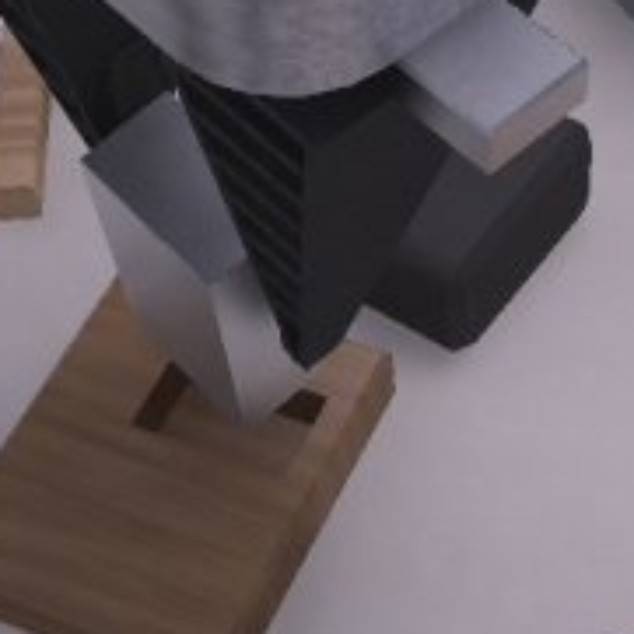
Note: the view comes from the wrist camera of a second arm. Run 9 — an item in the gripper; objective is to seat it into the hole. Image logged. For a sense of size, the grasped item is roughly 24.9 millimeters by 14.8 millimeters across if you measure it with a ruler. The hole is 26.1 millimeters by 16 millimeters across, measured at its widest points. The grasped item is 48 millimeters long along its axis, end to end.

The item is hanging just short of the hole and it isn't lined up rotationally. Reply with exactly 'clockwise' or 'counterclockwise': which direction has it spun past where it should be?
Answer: clockwise
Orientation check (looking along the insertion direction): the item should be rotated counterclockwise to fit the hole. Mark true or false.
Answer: True
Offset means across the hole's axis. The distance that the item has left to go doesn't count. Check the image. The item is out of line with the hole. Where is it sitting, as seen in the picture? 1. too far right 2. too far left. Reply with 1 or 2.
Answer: 1
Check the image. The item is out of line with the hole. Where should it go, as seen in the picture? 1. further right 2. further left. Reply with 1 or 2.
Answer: 2
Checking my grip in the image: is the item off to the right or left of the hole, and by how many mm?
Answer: Right, 1.9 mm
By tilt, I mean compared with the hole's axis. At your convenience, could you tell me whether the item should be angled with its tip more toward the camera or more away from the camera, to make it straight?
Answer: Toward
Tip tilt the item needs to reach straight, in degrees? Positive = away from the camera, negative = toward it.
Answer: -11°
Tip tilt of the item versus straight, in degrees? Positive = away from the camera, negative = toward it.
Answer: +11°
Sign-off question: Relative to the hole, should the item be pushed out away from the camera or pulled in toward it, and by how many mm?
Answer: In toward the camera, 3.0 mm
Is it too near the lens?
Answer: No
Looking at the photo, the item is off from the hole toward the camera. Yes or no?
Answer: No
